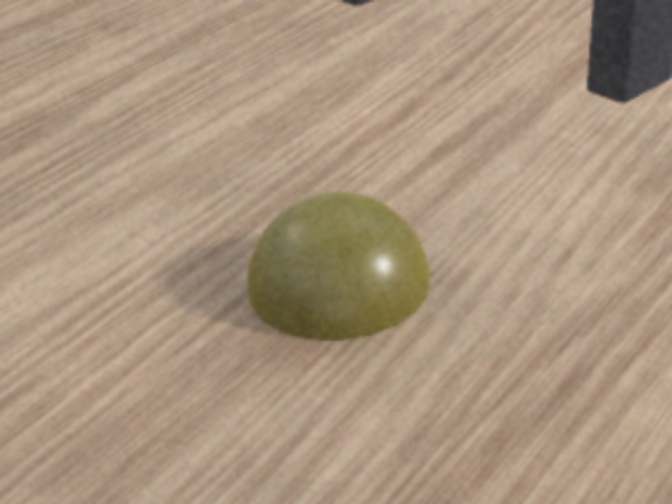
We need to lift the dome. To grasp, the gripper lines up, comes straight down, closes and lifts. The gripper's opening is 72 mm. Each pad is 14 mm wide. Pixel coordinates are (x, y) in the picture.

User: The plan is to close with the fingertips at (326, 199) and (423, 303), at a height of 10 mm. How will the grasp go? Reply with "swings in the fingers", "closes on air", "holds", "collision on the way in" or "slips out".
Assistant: holds
